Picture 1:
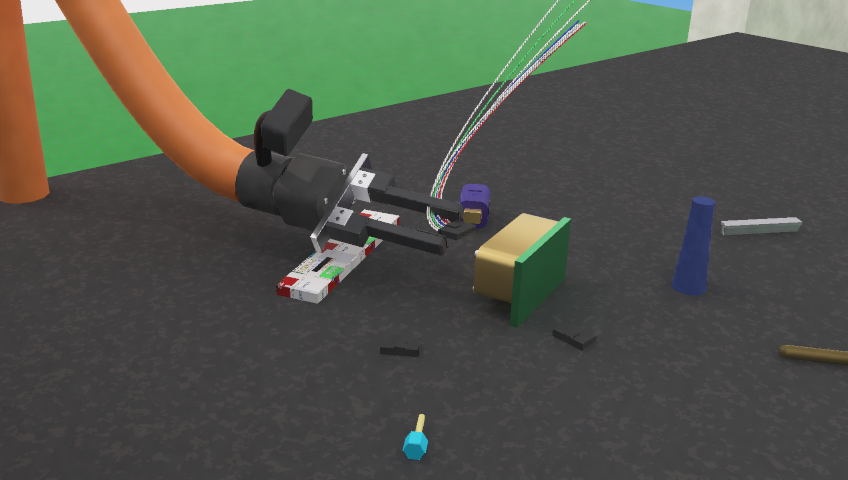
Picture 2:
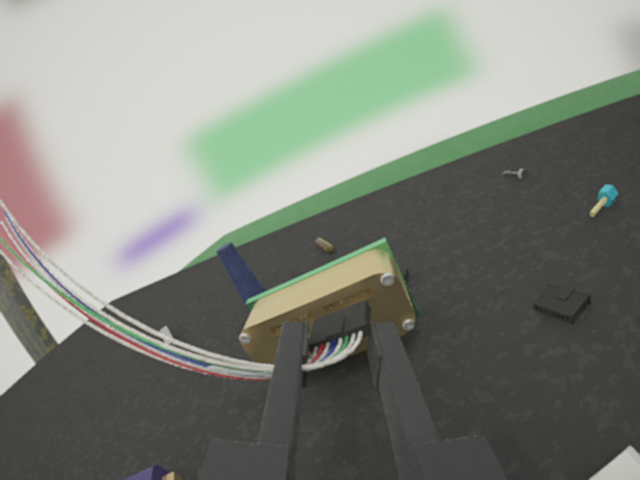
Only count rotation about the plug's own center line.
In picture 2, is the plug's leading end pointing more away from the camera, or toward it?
away
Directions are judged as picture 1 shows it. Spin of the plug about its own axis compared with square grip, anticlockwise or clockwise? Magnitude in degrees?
clockwise, 31.6 degrees
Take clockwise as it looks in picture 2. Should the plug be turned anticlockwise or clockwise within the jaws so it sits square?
clockwise
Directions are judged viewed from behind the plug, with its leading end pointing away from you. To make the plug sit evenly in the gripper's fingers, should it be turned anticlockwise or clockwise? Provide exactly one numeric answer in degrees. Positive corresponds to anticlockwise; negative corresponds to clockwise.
-31.6
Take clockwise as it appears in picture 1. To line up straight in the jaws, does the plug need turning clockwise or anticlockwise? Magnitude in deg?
anticlockwise, 31.6 degrees
